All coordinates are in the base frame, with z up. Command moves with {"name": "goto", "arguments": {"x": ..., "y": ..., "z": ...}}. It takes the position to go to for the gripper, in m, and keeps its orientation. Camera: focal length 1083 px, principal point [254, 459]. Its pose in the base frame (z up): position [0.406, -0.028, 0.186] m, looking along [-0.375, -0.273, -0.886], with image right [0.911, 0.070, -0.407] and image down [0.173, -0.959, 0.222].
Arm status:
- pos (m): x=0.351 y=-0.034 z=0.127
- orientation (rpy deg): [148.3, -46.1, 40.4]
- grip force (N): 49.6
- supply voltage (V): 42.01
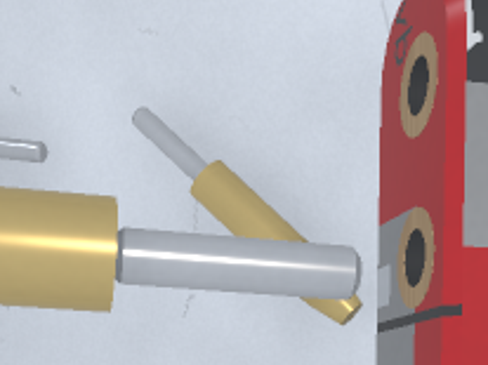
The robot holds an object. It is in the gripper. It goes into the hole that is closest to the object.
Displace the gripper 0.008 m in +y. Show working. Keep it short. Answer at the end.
Now at x=0.351 y=-0.034 z=0.127
Move by x=0.000 y=0.008 z=0.000
x: 0.351 + 0.000 = 0.351
y: -0.034 + 0.008 = -0.026
z: 0.127 + 0.000 = 0.127
So: {"name": "goto", "arguments": {"x": 0.351, "y": -0.026, "z": 0.127}}
